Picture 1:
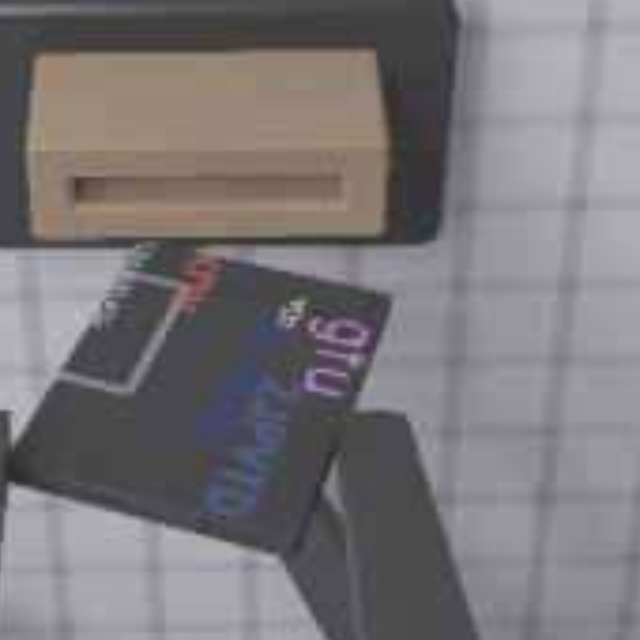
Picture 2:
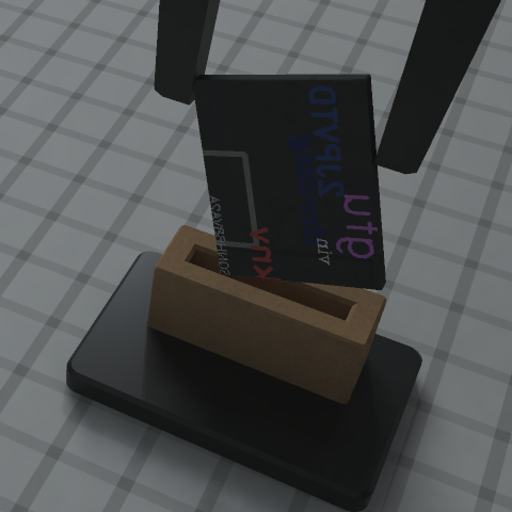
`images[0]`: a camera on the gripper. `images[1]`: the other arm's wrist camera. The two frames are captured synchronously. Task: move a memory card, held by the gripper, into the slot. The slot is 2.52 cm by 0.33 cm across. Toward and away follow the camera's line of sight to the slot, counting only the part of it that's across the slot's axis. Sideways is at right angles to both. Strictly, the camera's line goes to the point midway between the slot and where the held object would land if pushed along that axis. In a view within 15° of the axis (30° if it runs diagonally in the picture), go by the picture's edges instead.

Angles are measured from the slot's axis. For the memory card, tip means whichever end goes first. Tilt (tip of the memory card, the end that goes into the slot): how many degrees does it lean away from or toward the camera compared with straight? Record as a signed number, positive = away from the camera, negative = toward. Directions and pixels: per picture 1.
10°
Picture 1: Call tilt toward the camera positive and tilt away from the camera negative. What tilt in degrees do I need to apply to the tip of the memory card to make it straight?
+10°
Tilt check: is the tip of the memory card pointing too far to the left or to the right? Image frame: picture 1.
right
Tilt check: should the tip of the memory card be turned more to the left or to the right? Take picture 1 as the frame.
left
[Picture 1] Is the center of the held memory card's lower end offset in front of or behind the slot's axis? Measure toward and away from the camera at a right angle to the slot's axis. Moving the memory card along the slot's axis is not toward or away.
Behind
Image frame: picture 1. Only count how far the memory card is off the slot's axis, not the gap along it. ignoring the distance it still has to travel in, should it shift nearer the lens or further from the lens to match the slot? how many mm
nearer the lens, 4.0 mm
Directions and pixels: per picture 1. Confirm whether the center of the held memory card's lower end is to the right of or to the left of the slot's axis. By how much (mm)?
4.9 mm right
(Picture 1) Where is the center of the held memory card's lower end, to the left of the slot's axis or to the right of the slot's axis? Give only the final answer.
Right
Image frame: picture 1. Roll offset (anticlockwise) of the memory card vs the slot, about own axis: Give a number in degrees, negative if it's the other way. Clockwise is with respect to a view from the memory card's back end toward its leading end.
-1
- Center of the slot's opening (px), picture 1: [208, 193]
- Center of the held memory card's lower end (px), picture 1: [264, 274]
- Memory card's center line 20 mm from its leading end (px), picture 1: [195, 412]
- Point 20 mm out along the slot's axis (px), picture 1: [211, 356]
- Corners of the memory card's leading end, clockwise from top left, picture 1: [141, 237], [392, 293], [390, 312], [141, 255]
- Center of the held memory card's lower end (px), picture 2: [300, 278]
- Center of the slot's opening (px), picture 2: [269, 281]
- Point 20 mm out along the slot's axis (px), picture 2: [292, 185]
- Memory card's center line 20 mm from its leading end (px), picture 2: [286, 156]
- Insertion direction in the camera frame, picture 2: [0.02, 0.72, 0.69]
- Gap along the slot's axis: 6.7 mm
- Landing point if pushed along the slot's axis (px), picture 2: [292, 309]
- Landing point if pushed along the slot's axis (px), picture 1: [261, 223]
